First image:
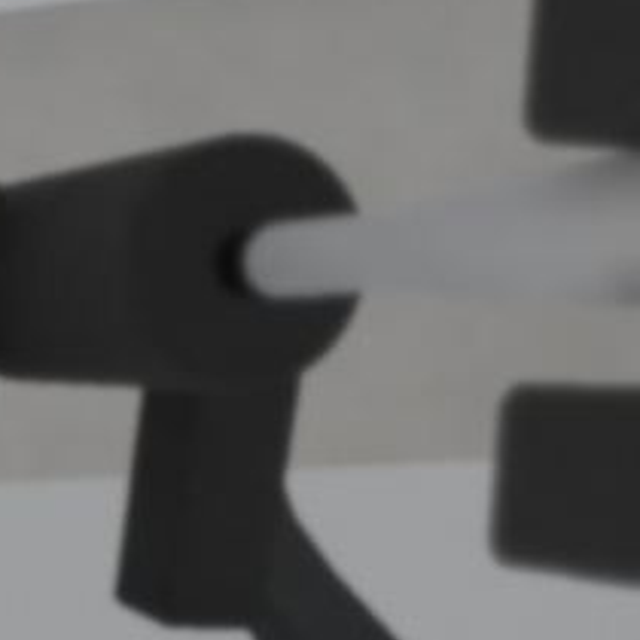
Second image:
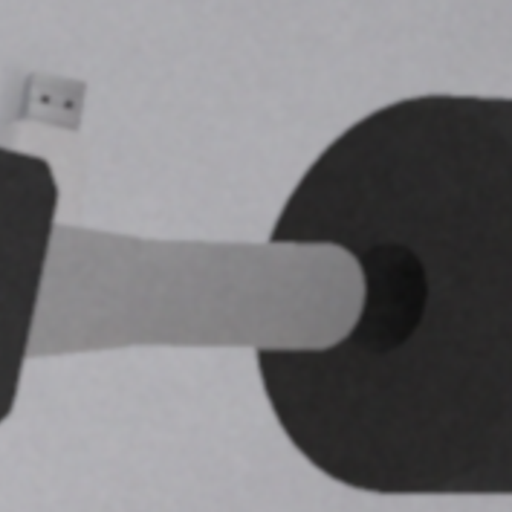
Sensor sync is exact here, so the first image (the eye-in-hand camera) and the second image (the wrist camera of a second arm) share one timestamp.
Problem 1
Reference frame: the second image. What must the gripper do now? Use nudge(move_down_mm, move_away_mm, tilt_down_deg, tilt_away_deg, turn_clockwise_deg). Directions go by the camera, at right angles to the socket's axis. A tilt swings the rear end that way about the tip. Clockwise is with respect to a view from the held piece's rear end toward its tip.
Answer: nudge(0.0, 0.0, 0, 0, 0)
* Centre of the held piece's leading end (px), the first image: (278, 260)
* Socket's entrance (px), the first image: (248, 262)
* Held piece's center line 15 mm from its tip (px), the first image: (521, 239)
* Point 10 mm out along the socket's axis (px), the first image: (389, 250)
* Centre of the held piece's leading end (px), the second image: (326, 297)
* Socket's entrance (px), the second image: (382, 298)
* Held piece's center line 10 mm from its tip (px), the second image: (75, 291)
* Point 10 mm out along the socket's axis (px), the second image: (135, 291)
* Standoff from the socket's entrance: 2 mm
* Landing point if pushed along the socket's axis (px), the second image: (382, 298)
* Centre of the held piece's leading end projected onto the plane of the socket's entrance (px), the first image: (248, 263)
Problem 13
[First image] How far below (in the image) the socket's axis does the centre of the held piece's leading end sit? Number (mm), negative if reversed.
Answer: 0
